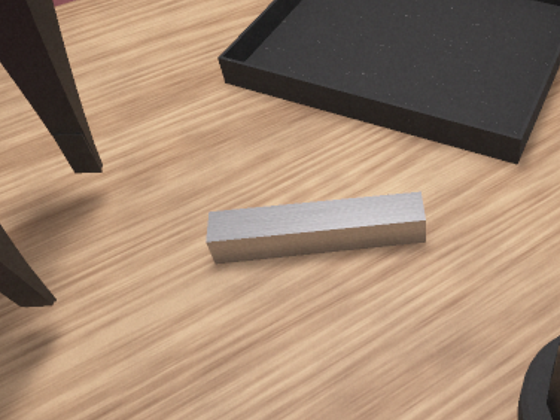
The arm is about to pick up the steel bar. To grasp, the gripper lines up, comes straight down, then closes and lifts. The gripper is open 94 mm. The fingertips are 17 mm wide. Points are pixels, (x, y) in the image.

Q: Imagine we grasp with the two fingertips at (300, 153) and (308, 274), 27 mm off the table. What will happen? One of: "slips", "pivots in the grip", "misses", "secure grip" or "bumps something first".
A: misses
